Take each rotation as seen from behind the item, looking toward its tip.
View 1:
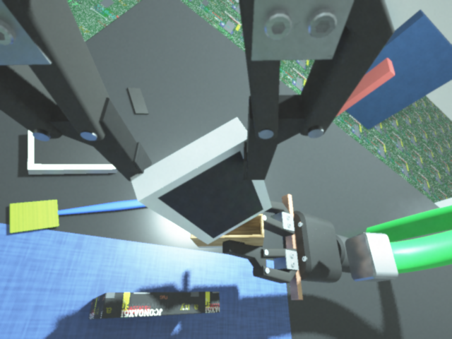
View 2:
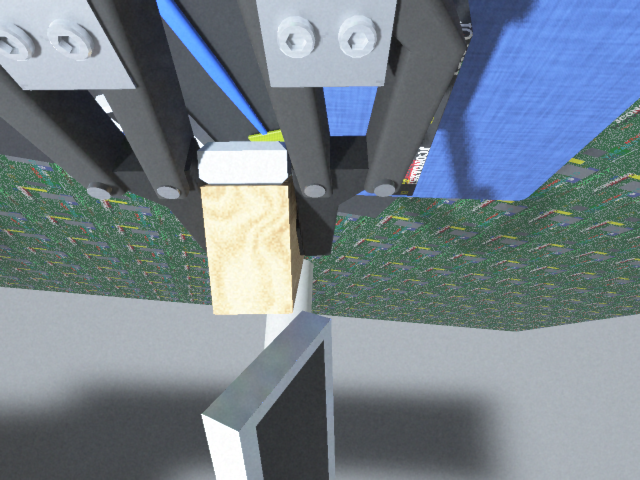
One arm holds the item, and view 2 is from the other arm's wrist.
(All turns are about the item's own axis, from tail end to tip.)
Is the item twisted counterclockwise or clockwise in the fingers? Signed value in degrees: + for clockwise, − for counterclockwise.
-27
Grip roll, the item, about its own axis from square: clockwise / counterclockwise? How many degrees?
27 deg counterclockwise
